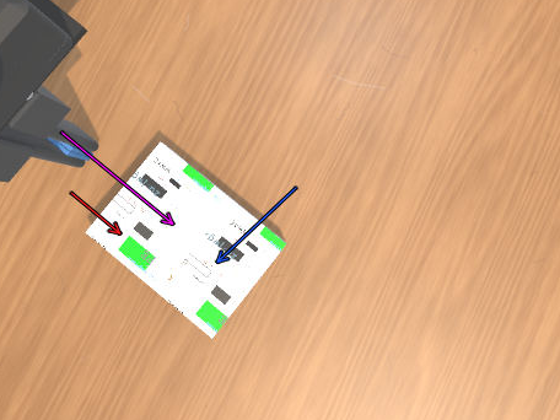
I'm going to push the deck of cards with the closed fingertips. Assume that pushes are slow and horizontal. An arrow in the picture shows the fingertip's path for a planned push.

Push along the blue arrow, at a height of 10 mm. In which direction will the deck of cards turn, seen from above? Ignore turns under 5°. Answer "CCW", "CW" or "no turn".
CW
